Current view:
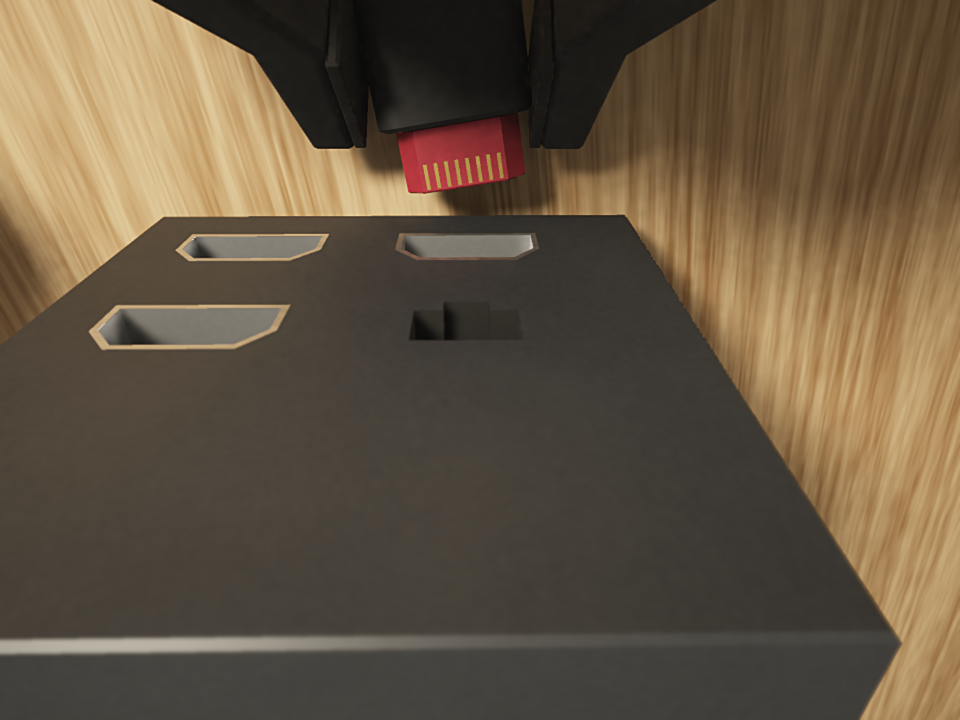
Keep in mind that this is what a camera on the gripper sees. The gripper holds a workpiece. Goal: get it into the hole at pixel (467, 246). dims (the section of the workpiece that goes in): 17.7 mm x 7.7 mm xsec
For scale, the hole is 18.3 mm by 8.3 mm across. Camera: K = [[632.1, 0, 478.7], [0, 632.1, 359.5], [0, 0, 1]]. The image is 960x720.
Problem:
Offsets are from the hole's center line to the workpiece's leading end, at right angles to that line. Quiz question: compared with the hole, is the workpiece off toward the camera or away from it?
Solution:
Away from it

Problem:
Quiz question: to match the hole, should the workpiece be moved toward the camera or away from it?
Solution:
Toward it

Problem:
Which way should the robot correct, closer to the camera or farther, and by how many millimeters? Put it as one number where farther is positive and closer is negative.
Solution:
-10.8 mm

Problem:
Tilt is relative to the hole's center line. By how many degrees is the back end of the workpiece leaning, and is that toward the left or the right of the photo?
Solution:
9°, toward the left.

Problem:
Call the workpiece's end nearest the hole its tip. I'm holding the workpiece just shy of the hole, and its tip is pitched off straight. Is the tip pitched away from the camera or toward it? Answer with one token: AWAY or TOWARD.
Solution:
TOWARD

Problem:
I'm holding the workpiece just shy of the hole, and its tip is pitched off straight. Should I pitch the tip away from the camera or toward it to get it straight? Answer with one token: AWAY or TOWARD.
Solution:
AWAY

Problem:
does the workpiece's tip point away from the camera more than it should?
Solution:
no
